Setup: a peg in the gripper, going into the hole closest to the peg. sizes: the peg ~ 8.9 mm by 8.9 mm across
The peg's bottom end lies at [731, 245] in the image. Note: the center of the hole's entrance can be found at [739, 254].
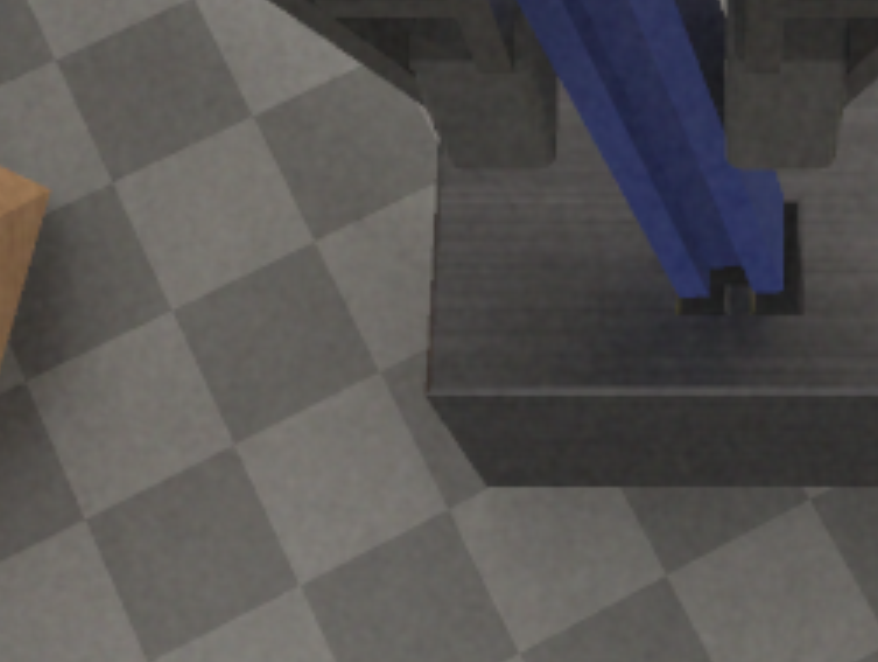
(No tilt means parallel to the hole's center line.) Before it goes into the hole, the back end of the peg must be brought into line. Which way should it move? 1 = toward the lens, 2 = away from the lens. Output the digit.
1
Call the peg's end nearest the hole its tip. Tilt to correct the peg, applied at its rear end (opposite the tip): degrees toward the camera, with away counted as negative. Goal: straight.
3°
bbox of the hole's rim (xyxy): [680, 199, 799, 310]
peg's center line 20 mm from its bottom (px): [684, 135]
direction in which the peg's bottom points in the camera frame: [0.18, 0.31, 0.93]
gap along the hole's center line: 2.1 mm
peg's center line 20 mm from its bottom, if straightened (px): [733, 146]
